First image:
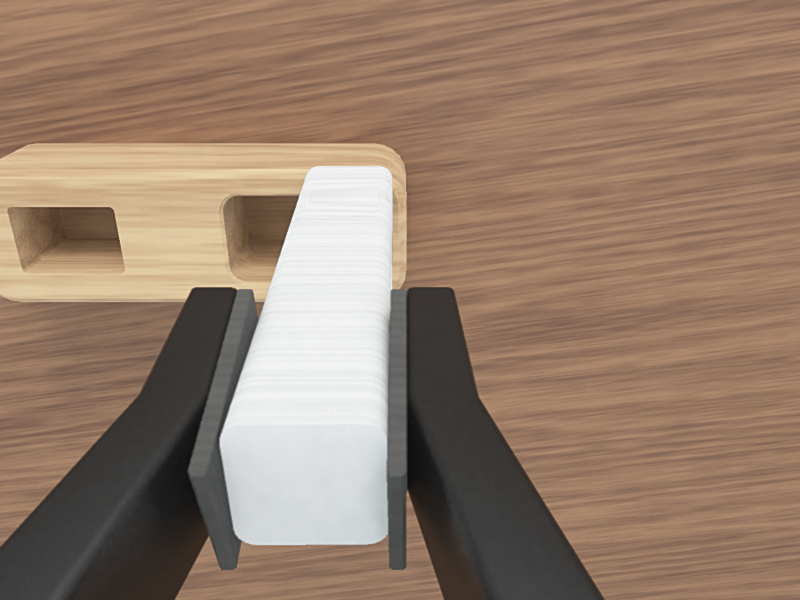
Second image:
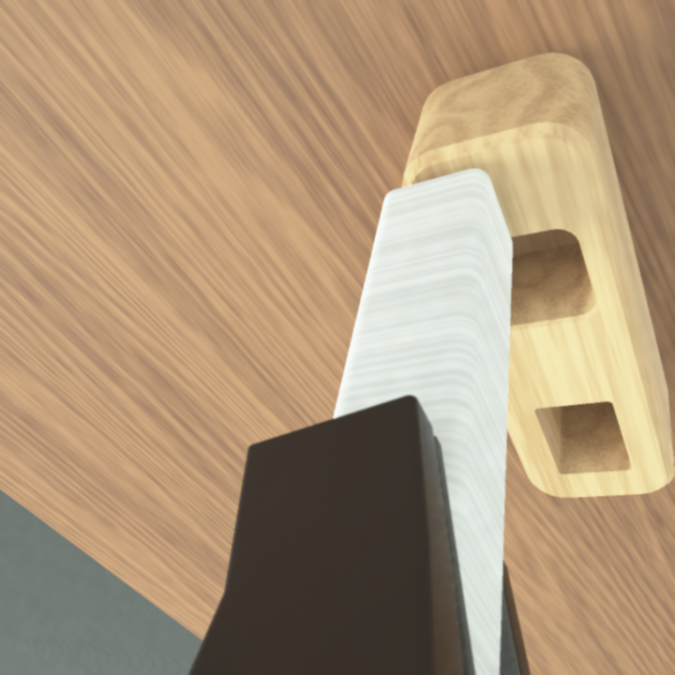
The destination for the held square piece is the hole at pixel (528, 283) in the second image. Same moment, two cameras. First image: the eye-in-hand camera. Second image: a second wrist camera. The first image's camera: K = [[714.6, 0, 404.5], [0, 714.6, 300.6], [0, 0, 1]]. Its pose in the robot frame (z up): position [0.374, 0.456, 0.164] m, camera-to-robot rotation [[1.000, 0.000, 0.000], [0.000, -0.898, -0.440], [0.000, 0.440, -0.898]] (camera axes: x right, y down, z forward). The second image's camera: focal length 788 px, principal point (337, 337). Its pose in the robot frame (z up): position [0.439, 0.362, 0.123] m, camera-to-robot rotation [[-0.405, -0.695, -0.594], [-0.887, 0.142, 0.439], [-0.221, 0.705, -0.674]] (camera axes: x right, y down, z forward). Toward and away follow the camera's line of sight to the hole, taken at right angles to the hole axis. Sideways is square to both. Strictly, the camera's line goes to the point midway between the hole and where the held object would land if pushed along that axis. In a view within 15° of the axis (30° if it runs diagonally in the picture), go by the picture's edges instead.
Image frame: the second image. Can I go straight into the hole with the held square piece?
No. Swing the held square piece's tail end 3 degrees left, pivoting on its tip. Shift the held square piece 16.0 mm right and 14.1 mm to the far side. Then guide it straight in.
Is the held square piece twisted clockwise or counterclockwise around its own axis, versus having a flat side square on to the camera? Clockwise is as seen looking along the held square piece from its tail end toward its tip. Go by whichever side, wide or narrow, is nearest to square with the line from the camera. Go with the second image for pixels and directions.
Counterclockwise
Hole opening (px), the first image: (271, 240)
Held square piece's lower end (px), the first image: (350, 207)
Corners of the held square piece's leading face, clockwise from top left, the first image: (305, 166), (392, 166), (392, 245), (310, 245)
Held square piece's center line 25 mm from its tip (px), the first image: (343, 254)
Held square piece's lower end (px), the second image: (448, 223)
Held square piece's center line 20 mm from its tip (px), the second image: (439, 296)
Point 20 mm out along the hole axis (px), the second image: (522, 358)
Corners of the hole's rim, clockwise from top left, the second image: (456, 250), (574, 227), (599, 315), (489, 331)
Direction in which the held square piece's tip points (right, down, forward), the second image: [0.17, -0.69, 0.70]
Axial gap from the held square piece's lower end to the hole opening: 2.6 mm
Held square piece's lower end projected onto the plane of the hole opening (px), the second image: (450, 214)
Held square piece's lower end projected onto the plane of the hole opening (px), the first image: (351, 203)
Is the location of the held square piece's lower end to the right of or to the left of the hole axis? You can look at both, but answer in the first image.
Right
